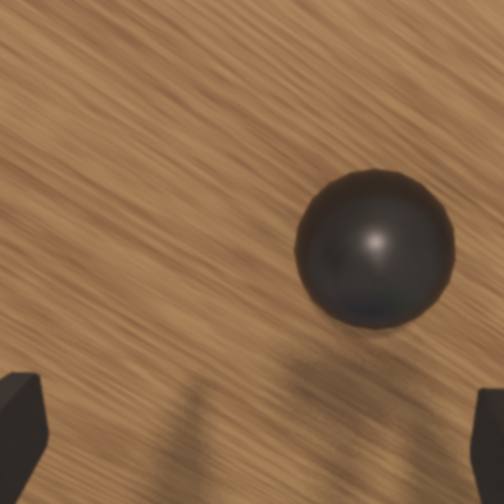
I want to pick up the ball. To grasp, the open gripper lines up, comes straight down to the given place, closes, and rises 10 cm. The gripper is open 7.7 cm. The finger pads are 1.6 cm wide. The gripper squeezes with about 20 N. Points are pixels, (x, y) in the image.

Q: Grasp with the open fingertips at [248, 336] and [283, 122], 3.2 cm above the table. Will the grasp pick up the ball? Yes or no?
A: No
